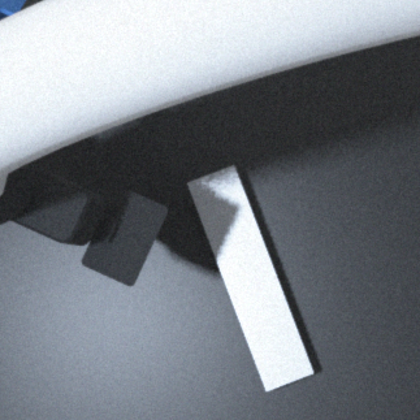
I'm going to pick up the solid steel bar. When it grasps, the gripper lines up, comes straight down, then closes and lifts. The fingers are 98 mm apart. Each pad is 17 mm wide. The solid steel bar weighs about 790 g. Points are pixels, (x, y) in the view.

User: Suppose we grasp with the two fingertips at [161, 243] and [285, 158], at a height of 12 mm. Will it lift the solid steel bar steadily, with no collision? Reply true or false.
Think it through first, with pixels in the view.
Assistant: Way in: clear.
The fingers overlap it by 9 mm from their tips.
Width at the pads: 37 mm
Once gripped, the pads press on it about 15° from head-on.
Weight: about 790 g
Center of mass: [251, 277], 53 mm horizontally from the middle of where it's gripped
That's more twist than the pads can resist.
Answer: false
